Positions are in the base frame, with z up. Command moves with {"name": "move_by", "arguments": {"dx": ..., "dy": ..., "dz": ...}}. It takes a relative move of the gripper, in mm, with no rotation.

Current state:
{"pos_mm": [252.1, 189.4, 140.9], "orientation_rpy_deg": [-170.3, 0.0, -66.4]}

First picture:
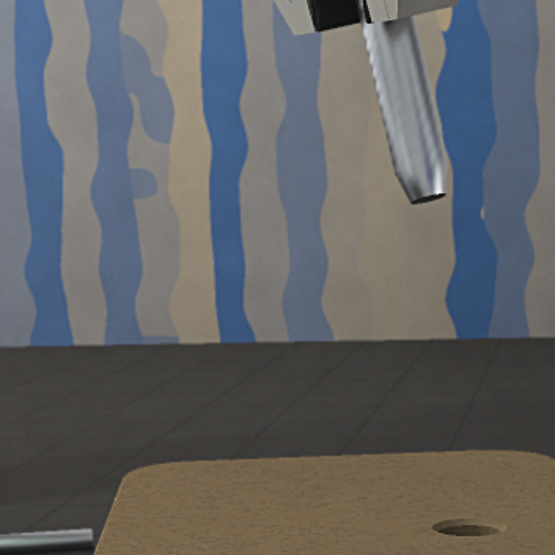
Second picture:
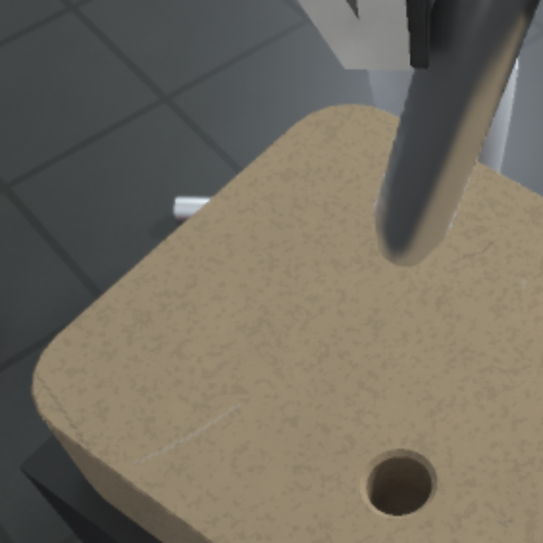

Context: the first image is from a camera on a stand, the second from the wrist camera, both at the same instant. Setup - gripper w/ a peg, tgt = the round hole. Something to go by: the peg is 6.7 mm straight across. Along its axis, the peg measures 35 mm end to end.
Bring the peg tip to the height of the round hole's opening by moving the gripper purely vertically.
{"name": "move_by", "arguments": {"dx": 0.0, "dy": 0.0, "dz": -41.9}}
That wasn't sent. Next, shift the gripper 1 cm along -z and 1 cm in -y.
{"name": "move_by", "arguments": {"dx": 0.0, "dy": -10.0, "dz": -10.0}}
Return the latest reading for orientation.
[-170.3, 0.0, -66.4]
